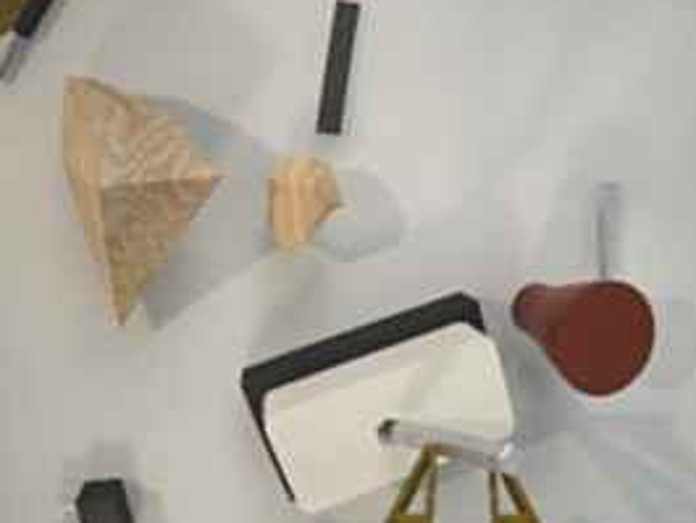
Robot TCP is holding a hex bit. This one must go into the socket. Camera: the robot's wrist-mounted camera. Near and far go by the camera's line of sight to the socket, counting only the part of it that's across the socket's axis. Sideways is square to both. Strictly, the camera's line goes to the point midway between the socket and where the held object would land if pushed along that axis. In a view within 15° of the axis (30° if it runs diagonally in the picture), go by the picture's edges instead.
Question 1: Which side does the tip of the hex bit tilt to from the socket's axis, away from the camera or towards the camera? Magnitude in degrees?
1° away
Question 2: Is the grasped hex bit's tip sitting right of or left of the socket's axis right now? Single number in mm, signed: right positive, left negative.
+3.0
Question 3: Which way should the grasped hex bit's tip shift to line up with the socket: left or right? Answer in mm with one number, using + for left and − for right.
+3.0
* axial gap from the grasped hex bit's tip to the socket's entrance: 5.5 mm
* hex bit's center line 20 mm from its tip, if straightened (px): (419, 459)
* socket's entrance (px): (390, 432)
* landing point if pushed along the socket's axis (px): (397, 425)
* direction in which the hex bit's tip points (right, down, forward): [-0.61, -0.02, 0.79]
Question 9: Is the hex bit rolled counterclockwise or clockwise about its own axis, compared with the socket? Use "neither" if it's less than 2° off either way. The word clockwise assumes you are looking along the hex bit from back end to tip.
clockwise
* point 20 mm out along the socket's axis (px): (406, 459)
